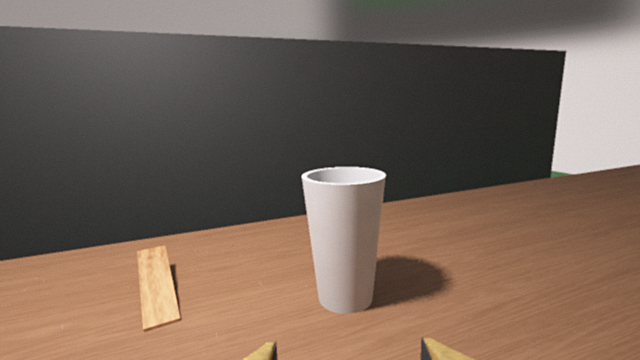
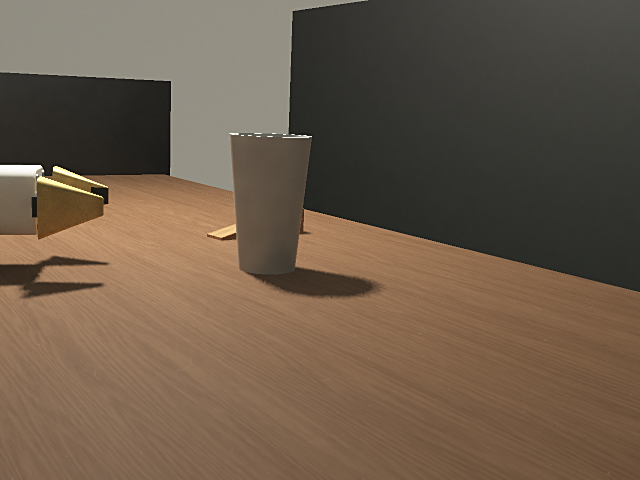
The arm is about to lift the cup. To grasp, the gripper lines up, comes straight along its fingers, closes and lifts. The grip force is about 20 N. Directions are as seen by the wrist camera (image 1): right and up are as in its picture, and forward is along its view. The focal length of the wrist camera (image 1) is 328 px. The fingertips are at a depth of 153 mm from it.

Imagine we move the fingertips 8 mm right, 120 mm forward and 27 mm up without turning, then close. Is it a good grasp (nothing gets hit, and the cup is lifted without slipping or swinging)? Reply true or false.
true

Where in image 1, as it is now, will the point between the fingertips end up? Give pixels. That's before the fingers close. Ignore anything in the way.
(345, 243)

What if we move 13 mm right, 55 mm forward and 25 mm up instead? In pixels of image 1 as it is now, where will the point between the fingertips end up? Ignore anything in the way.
(361, 266)

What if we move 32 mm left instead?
(280, 352)

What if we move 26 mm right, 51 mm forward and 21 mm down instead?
(383, 342)

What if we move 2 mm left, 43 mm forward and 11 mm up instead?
(339, 296)

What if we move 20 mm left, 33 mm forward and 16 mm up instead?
(308, 292)

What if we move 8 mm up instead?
(348, 335)
